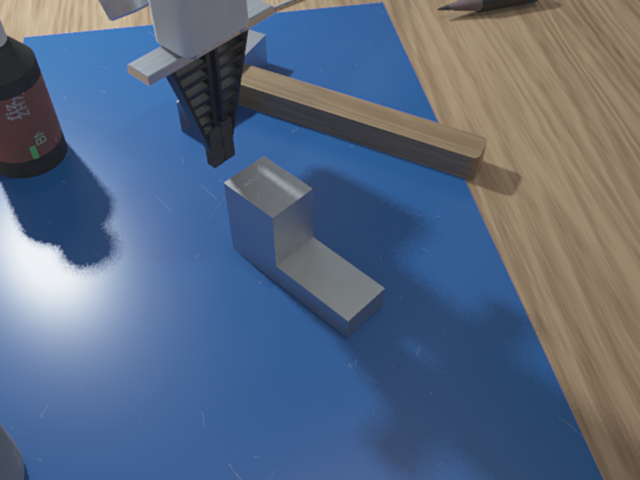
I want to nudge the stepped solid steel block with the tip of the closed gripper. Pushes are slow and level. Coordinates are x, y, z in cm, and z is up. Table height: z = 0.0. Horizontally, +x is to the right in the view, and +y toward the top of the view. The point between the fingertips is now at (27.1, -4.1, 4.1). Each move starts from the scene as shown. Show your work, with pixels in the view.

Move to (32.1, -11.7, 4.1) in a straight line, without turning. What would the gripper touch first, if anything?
Path of the gripper's tip: (221, 159) to (297, 249)
Height above the table: 4.1 cm to 4.1 cm
After 3.0 cm, a finger hits the stepped solid steel block at (236, 175).
Answer: The stepped solid steel block

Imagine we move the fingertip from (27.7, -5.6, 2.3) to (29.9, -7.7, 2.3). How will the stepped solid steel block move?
Center of mass: (287, 238)
Path: (231, 196) to (263, 220)
Looking along the push, its line passes 0.1 cm left of the center of mass.
That leaves almost no lever to turn it.
Answer: It slides along with almost no turn.

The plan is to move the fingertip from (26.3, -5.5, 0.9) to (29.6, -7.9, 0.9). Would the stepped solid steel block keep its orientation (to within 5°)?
Center of mass: (287, 238)
Path: (211, 210) to (260, 237)
The line of the push goes through the center of mass.
That leaves almost no lever to turn it.
Answer: Yes.
